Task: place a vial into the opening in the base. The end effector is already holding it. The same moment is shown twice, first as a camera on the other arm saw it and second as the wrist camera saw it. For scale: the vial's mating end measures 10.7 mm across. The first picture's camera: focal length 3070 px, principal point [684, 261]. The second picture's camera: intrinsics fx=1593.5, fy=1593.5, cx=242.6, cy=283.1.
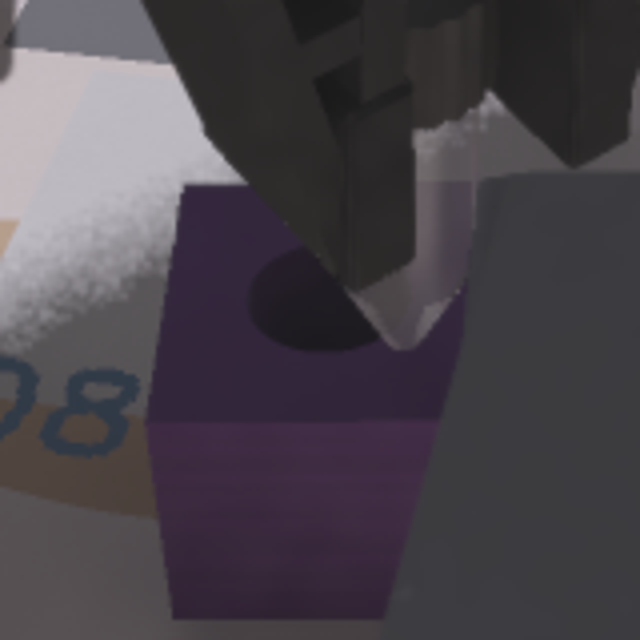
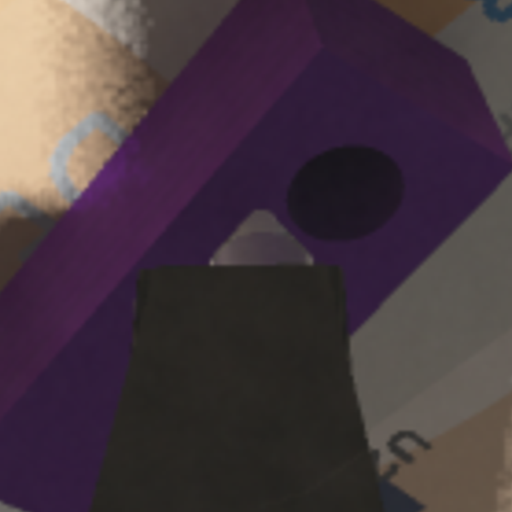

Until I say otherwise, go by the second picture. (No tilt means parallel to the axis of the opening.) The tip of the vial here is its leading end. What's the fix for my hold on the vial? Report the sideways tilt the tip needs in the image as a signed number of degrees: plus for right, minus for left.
-7°
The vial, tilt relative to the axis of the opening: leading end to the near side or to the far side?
Far side
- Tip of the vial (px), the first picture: [403, 336]
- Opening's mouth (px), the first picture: [329, 296]
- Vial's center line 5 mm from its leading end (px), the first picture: [402, 293]
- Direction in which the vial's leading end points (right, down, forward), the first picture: [-0.06, 0.65, 0.76]
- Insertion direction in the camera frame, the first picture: [-0.01, 0.75, 0.66]
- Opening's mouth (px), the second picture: [345, 194]
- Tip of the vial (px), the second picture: [260, 220]
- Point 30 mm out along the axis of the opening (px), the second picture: [408, 390]
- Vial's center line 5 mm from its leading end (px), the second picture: [261, 248]
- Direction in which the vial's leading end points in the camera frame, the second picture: [0.00, -0.61, 0.80]
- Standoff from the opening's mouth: 2.4 mm
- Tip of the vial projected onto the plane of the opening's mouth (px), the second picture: [257, 206]
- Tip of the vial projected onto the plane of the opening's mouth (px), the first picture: [404, 360]
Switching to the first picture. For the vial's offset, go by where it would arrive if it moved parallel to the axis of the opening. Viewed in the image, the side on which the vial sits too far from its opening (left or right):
Right
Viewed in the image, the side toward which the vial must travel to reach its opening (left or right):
Left
